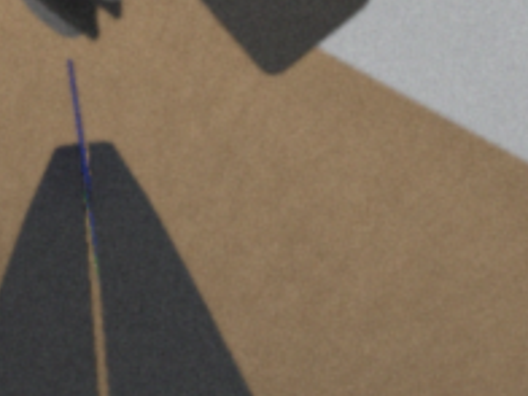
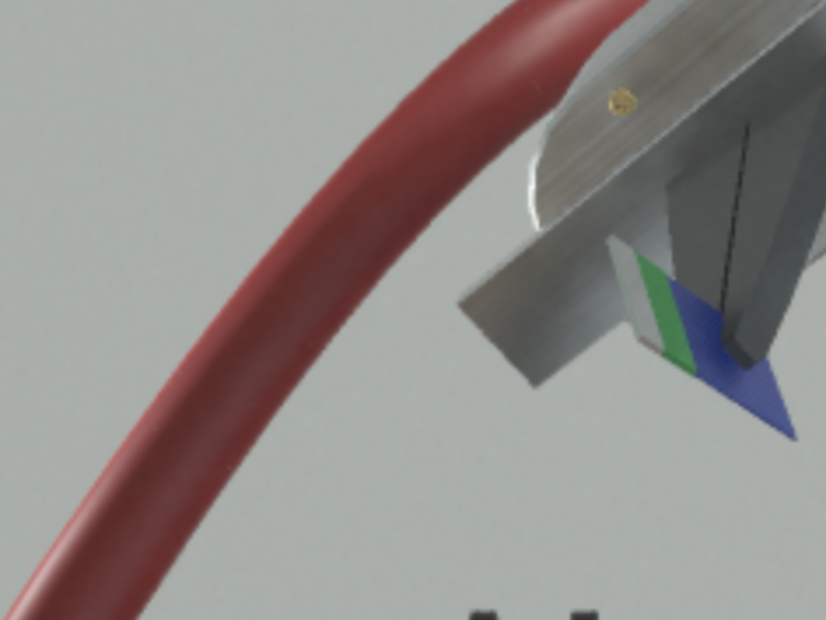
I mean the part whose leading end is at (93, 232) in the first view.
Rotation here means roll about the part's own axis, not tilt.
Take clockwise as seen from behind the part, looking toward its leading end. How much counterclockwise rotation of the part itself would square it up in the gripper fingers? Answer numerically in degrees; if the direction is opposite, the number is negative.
-3
